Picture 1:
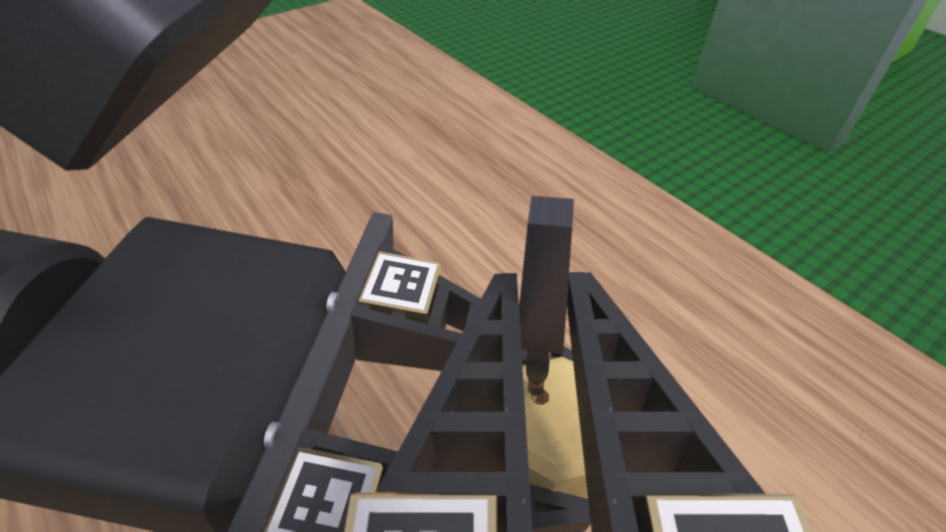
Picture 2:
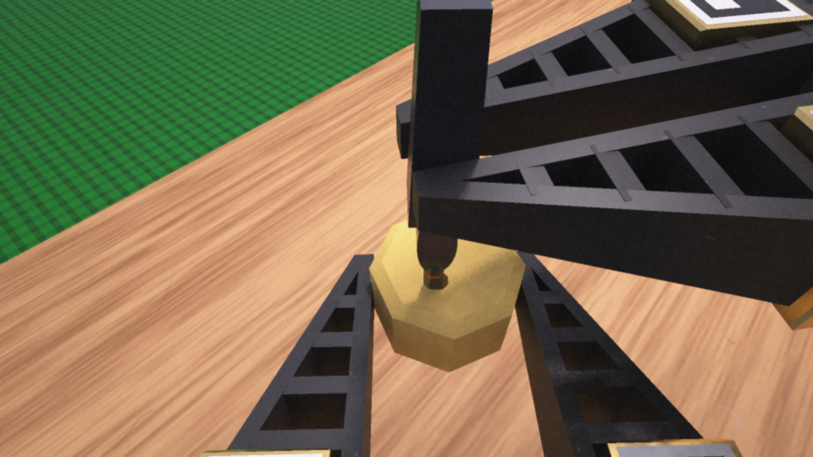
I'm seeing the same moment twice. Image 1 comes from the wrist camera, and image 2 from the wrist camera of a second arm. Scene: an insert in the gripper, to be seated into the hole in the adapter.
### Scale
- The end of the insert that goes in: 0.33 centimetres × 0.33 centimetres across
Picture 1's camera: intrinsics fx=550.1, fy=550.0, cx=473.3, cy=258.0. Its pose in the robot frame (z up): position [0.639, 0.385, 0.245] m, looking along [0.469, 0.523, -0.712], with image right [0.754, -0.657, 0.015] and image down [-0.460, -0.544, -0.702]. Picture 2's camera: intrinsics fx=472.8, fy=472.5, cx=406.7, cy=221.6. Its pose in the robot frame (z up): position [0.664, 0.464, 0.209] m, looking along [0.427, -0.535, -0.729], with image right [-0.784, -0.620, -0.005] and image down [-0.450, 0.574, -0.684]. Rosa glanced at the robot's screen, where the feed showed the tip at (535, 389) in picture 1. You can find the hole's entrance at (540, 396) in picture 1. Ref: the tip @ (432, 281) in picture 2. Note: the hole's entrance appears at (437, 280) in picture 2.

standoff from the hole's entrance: 1.2 mm
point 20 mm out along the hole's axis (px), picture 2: (443, 204)
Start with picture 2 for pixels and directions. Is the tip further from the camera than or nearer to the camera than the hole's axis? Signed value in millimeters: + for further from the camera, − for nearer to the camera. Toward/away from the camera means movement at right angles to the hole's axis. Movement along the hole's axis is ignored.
-1.2
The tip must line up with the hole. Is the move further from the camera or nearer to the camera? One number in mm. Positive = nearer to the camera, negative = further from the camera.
-1.2
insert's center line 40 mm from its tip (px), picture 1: (547, 255)
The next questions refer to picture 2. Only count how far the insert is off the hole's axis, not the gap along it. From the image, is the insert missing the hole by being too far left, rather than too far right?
Yes
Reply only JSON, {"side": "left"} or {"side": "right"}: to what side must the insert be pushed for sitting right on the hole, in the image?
{"side": "right"}
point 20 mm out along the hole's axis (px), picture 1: (545, 339)
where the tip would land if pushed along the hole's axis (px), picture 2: (432, 285)
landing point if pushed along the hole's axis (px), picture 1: (535, 392)
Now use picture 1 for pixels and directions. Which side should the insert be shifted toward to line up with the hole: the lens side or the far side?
the lens side
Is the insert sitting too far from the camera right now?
Yes
